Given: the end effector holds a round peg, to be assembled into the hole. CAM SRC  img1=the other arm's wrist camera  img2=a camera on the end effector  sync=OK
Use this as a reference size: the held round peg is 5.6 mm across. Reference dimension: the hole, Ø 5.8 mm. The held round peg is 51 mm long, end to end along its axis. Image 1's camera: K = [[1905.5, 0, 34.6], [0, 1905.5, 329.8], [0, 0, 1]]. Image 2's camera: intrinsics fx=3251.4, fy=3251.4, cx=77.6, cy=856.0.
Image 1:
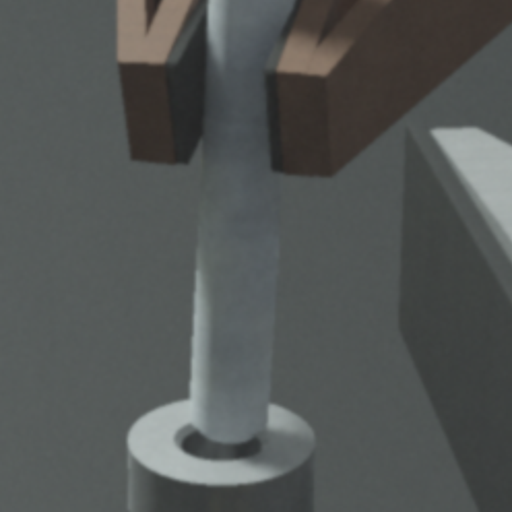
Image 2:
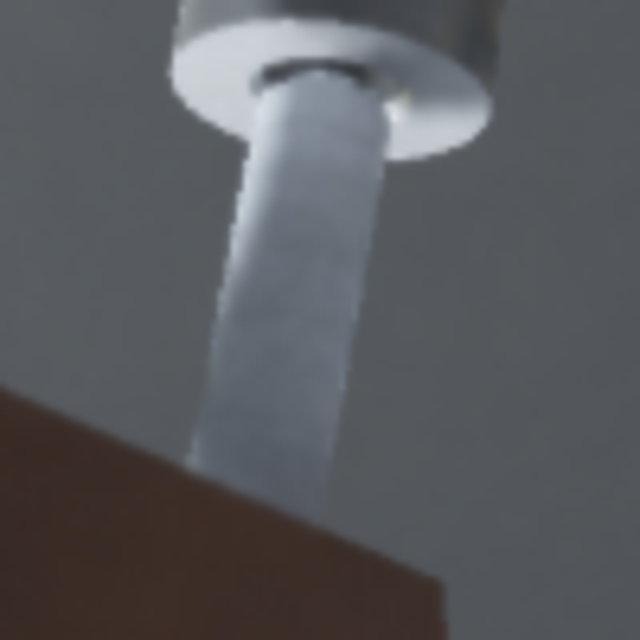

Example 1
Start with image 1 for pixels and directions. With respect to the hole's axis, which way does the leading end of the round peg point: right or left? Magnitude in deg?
3 degrees left
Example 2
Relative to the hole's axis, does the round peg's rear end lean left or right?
Right
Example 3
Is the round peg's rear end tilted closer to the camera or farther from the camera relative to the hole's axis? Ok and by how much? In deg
4 degrees farther
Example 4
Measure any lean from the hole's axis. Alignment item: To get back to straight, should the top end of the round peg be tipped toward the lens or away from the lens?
The top end should be tipped 4° toward the lens.
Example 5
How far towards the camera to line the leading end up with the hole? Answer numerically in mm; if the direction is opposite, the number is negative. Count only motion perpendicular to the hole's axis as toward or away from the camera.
0.3
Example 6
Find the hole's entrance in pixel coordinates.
x=221, y=438
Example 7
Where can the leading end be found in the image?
x=228, y=432
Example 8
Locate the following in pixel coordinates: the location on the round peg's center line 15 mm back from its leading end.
x=238, y=234
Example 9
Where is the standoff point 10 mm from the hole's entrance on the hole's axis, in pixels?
x=220, y=312
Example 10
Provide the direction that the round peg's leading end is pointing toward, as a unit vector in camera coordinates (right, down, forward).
[-0.01, 0.94, 0.35]
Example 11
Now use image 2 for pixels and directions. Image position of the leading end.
x=329, y=94
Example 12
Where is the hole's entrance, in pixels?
x=329, y=93
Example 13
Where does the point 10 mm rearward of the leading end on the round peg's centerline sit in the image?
x=288, y=312
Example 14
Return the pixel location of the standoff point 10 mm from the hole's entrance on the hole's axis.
x=296, y=319
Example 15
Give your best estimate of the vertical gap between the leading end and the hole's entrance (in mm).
0.3
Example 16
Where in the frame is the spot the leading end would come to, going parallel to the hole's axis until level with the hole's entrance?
x=330, y=87
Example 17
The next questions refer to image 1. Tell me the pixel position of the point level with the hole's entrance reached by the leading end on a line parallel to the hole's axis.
x=228, y=436
